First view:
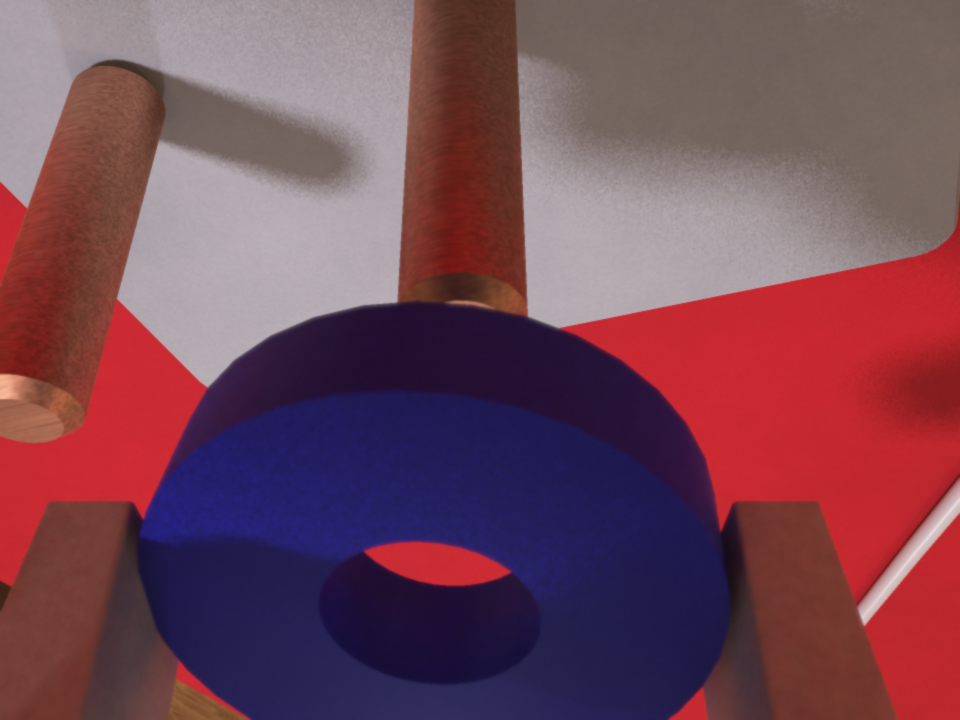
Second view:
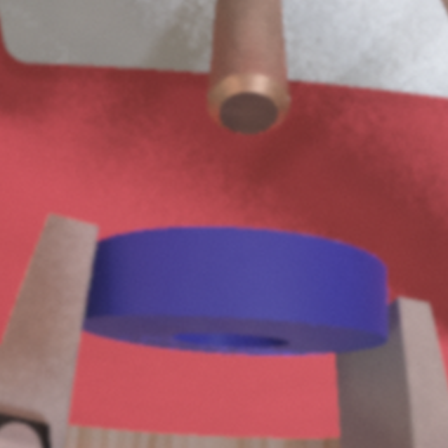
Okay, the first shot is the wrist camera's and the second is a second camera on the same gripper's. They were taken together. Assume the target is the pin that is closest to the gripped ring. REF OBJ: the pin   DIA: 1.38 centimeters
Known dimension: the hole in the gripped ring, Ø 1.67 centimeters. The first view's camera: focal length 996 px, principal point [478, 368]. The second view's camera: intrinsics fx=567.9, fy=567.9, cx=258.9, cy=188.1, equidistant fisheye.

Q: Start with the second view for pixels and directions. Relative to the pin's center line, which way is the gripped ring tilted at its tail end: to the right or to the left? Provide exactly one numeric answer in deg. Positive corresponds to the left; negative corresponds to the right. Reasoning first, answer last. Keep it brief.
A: Leading end at [234, 272]
10 mm back along its center line: [231, 340]
If it were straight, that would be at [233, 335]
The difference has a component of 2.9 px to the left
At about 7.19 px/mm, that's 2.9 / 7.19 = 0.4 mm
Its tail end leans asin(0.4 / 10) = 2° that way, so its leading end points to the right
Final answer: 2

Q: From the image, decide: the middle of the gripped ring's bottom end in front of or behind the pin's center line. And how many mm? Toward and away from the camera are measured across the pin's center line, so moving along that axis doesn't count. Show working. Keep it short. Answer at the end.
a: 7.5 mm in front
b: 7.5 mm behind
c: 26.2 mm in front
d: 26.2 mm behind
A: The second view: leading end at [234, 272], pin at [248, 113]
The first view: leading end at [443, 519], pin at [462, 330]
Let g be the gap along the axis, d the offset away from the second view's camera, and s the offset to the right in the second view
s ≈ -2.0 mm
In the second view it looks 22.9 mm out along the axis: 0.69 g + 0.73 d + 0.01 s = 22.9
In the first view it looks 15.6 mm out along the axis: 0.8 g - 0.55 d + 0.26 s = 15.6
Solving: g = 25.3 mm, d = 7.5 mm
Final answer: b

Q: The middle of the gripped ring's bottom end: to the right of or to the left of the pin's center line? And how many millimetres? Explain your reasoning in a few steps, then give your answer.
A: Leading end at [234, 272], pin at [248, 113]
Gap along the axis ≈ 25.5 mm
Pushed straight on, it lands at [236, 145]
Its miss has a component of 11.6 px to the left
Scale that way ≈ 5.93 px/mm
Offset = 11.6 / 5.93 = 2.0 mm
Final answer: 2.0 mm left

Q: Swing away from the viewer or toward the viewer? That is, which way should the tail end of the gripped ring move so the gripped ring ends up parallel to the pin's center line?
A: Toward
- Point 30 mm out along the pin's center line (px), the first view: [460, 606]
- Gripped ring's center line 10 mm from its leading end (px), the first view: [429, 617]
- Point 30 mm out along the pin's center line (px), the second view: [248, 273]
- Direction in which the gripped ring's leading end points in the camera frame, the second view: [0.04, -0.93, 0.37]
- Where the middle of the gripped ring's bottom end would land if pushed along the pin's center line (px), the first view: [448, 282]
